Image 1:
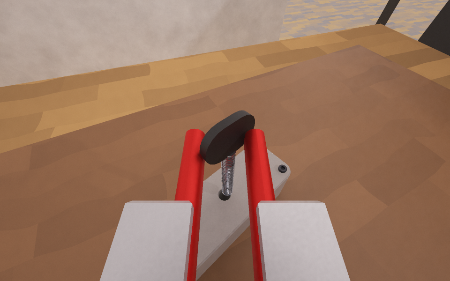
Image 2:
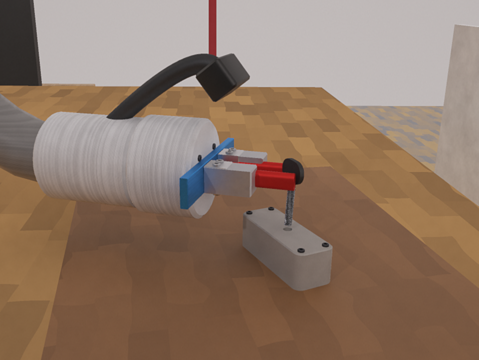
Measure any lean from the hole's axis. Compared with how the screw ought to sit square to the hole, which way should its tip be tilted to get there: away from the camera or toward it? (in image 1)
Away from the camera
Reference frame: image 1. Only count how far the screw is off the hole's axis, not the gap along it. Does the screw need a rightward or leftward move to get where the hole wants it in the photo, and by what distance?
Leftward, 1 mm
